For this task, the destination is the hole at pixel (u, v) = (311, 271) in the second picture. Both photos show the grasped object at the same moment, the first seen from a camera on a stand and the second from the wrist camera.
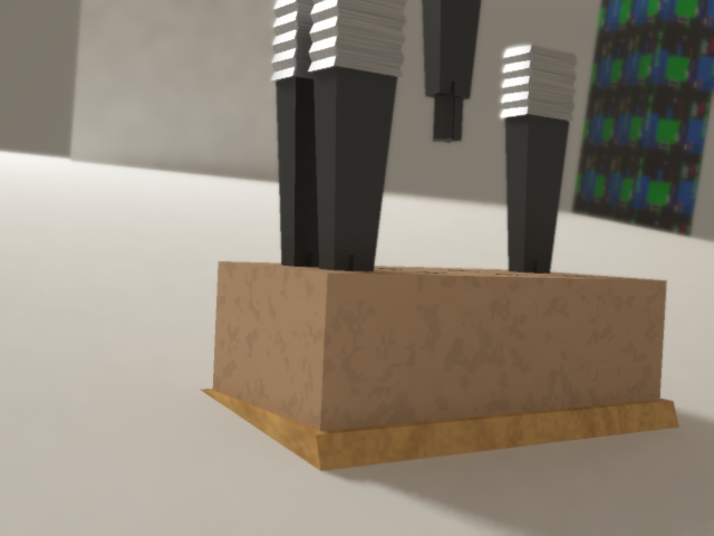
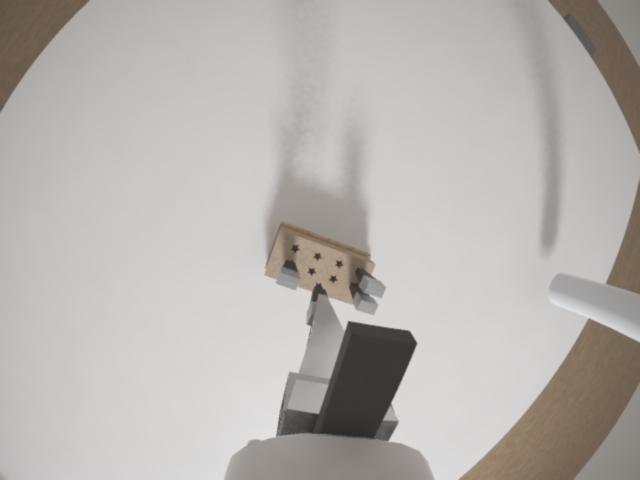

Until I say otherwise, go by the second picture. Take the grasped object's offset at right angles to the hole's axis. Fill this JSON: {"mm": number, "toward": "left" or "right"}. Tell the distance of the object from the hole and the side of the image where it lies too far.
{"mm": 3, "toward": "right"}
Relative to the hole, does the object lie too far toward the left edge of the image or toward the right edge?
It lies too far toward the right edge.
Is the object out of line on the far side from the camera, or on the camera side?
On the far side from the camera, 5 mm.
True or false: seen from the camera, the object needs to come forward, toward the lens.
True
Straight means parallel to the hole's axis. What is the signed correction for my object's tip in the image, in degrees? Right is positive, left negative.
-3.3°
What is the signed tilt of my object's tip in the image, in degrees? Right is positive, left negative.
3.3°
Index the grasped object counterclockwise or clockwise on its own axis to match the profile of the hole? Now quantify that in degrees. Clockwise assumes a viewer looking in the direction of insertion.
Can't tell exactly from this view: probably between 10.0° clockwise and 20.0° counterclockwise. A closer look or another angle would help.
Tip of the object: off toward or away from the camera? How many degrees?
Toward, 1.7°
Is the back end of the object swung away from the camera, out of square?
Yes
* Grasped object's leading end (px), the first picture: [445, 140]
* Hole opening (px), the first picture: [463, 270]
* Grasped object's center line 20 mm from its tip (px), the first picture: [449, 51]
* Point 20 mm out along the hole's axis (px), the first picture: [468, 181]
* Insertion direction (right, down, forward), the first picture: [-0.05, 1.00, 0.03]
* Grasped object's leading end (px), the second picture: [318, 286]
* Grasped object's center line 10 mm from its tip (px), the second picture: [318, 290]
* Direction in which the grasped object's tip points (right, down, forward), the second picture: [-0.03, -0.20, 0.98]
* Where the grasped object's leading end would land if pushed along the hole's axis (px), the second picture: [316, 275]
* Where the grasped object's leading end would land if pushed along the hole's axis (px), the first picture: [439, 269]
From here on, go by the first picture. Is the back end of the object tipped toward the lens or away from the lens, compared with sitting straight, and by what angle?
Away from the lens, 3.7°
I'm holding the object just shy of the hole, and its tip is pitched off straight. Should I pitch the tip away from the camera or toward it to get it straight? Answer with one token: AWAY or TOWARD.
AWAY
